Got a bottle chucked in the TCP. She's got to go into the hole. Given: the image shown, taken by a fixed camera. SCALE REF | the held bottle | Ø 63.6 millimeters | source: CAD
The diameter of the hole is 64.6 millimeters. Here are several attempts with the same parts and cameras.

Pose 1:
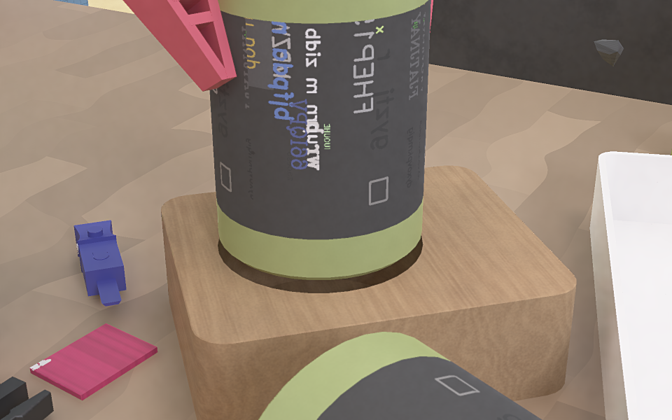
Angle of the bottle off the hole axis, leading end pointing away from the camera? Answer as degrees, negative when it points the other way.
0

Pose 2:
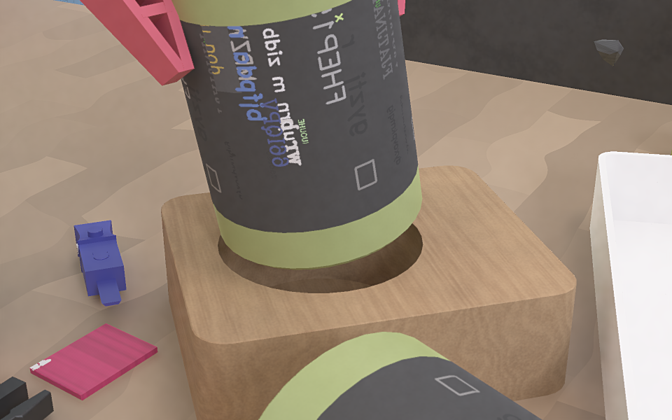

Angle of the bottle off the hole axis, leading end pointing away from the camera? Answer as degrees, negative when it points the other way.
6

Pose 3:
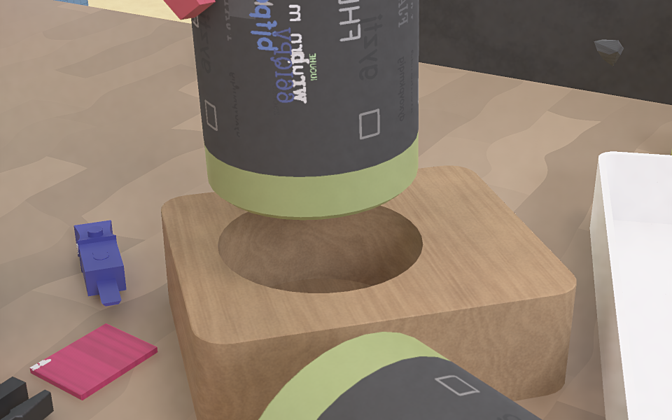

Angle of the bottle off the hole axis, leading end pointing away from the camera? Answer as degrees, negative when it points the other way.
2

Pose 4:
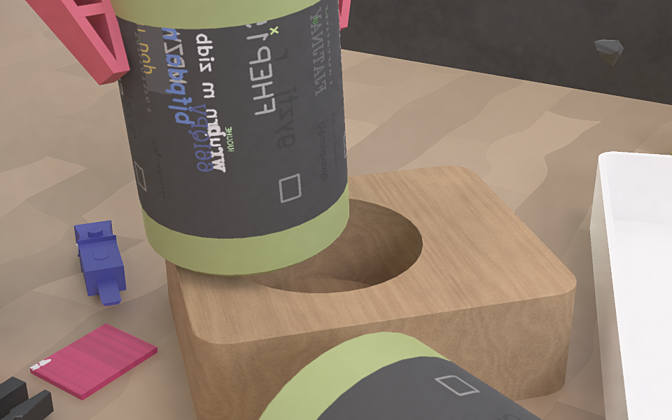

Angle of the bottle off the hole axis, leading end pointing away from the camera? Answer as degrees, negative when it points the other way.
5

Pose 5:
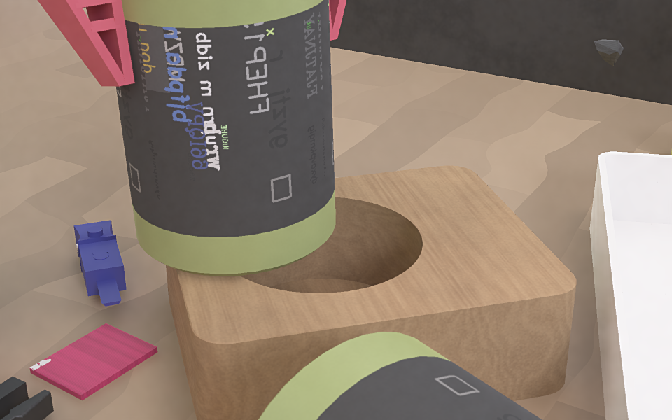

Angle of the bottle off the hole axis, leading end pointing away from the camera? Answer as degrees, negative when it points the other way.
1

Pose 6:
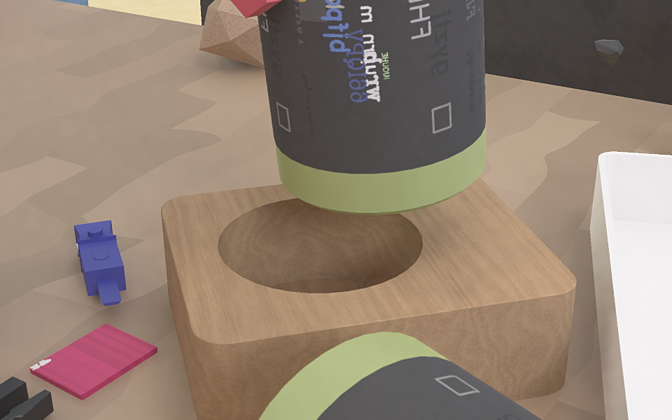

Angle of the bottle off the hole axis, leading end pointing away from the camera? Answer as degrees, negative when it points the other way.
3
